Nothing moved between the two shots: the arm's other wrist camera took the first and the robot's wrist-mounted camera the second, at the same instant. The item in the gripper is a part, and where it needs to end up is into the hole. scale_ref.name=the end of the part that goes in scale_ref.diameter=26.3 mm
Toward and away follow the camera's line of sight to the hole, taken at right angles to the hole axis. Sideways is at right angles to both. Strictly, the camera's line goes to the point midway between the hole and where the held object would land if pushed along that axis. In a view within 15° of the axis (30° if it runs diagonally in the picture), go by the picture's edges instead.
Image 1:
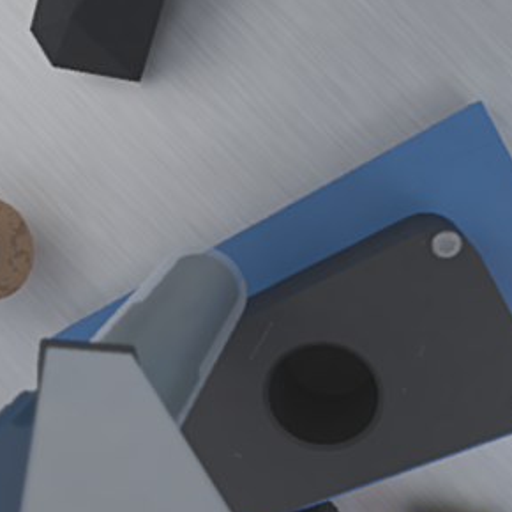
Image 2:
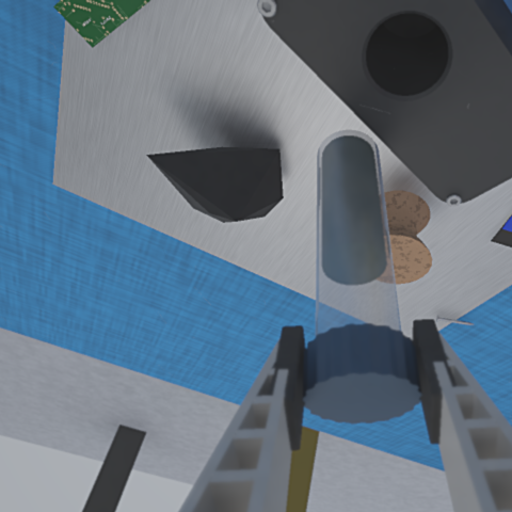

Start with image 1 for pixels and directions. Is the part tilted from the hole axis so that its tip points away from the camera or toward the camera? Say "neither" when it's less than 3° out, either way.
Toward
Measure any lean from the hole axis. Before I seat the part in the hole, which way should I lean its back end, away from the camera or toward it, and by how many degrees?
Toward the camera, by 8.7 degrees.
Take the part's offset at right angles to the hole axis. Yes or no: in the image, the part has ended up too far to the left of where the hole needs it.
Yes
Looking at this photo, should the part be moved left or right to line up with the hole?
It should be moved right.
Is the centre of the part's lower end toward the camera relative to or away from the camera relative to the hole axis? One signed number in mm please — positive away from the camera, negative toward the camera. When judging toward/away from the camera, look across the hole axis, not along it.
-13
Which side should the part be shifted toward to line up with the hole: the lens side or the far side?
the far side
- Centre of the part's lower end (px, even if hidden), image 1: (199, 290)
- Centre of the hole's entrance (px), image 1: (321, 397)
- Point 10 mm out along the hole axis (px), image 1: (319, 408)
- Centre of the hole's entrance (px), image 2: (406, 59)
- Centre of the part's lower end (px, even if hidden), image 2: (348, 155)
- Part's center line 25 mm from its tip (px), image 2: (350, 195)
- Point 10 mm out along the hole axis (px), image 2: (405, 73)
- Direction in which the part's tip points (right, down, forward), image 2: [-0.03, -0.79, 0.62]
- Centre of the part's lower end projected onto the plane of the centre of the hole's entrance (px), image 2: (349, 150)
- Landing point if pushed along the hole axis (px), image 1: (202, 287)
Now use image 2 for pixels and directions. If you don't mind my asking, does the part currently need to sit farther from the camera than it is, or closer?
closer
